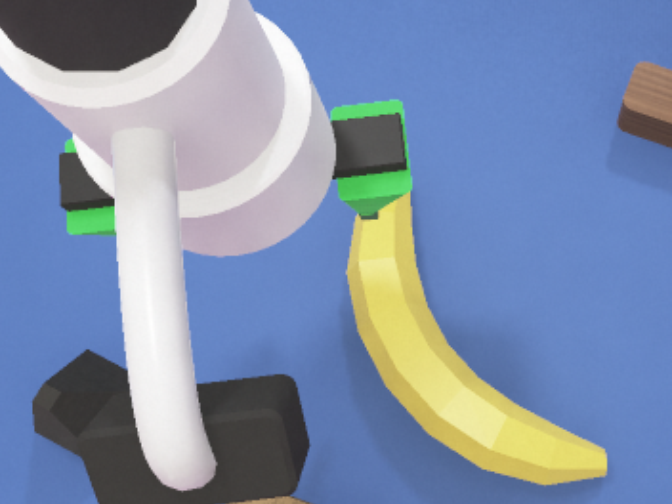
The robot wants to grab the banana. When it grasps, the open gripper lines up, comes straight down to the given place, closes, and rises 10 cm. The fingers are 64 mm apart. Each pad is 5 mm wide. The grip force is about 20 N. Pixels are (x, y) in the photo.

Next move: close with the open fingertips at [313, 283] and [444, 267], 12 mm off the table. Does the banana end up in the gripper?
Yes.
